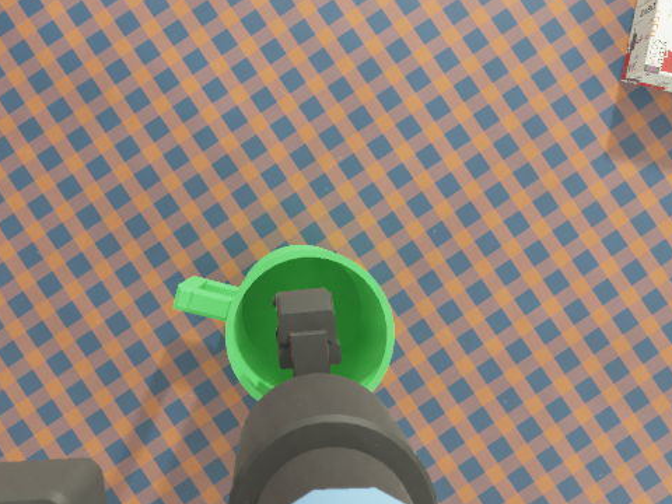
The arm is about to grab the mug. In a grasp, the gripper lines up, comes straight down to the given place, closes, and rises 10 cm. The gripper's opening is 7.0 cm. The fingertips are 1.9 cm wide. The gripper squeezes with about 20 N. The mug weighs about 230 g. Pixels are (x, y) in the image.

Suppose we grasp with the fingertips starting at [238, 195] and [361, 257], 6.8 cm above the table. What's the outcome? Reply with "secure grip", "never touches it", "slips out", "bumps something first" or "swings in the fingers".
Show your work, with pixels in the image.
Way in: a finger hits the mug at [364, 270].
Answer: bumps something first
